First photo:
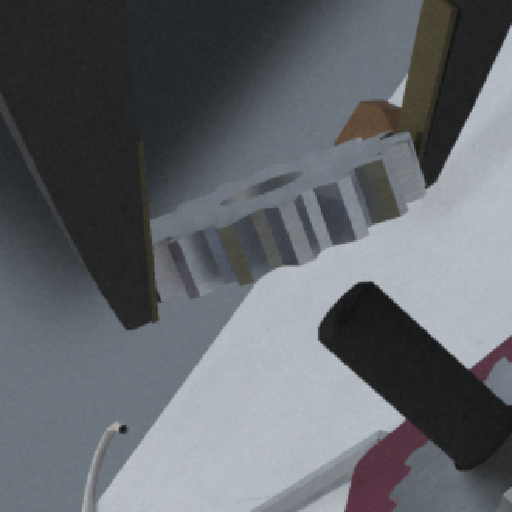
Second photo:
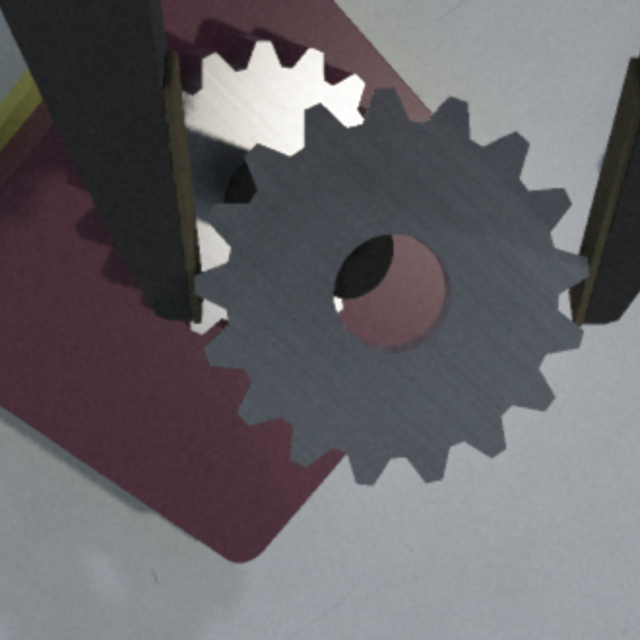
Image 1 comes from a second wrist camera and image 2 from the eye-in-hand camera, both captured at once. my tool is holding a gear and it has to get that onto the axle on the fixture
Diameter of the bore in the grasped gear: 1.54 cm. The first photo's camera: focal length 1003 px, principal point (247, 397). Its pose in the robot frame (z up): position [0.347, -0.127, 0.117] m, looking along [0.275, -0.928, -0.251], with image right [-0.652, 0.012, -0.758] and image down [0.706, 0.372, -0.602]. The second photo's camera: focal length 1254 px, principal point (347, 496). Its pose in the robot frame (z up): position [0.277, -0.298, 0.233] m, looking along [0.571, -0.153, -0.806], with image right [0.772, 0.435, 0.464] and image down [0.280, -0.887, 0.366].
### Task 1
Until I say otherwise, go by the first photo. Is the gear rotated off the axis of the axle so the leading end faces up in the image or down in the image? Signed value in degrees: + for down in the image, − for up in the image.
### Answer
27
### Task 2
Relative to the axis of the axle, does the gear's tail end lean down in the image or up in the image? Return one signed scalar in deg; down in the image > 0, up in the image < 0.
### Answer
-27
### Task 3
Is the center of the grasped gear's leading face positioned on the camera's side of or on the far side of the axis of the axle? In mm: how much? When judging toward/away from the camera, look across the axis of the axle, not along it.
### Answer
Far side, 1 mm
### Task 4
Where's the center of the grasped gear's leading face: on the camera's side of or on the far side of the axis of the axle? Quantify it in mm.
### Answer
Far side, 1 mm
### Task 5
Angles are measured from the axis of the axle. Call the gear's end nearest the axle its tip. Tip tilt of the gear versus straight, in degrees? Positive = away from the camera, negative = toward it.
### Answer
+5°
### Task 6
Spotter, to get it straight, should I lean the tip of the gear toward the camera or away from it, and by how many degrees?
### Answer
Toward the camera, 5°
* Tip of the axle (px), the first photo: (340, 306)
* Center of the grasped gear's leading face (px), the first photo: (281, 238)
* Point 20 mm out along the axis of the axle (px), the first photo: (254, 229)
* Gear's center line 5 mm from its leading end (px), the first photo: (271, 211)
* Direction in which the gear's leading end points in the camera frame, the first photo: [0.35, 0.88, 0.31]
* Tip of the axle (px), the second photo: (355, 256)
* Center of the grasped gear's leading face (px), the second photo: (389, 289)
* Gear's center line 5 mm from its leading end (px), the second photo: (390, 292)
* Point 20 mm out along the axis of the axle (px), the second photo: (418, 295)
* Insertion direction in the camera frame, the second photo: [-0.42, -0.42, 0.80]
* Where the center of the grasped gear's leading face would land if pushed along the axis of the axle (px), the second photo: (342, 259)
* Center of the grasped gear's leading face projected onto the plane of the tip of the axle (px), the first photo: (346, 297)
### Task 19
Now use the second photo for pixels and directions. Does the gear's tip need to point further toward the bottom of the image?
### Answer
No
